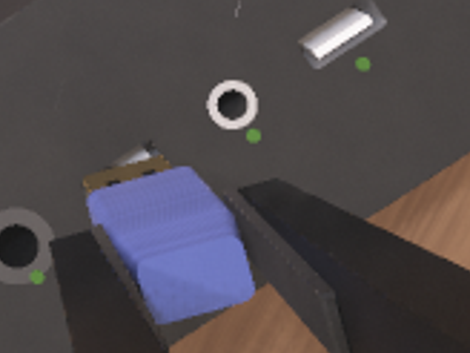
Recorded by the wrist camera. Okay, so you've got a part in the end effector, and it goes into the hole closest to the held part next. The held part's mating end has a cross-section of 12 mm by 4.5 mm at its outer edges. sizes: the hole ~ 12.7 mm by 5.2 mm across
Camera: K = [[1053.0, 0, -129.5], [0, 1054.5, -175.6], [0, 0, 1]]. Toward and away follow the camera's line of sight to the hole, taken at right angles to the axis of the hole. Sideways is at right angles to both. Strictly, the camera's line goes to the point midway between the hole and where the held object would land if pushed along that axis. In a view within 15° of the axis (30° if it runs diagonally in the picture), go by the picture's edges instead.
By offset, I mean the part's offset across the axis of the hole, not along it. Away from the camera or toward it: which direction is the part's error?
Toward the camera.
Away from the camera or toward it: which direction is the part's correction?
Away from the camera.
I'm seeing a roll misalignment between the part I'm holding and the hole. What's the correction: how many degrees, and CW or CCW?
18° CCW
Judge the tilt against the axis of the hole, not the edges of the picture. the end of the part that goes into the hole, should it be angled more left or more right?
right
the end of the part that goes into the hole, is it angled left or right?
left
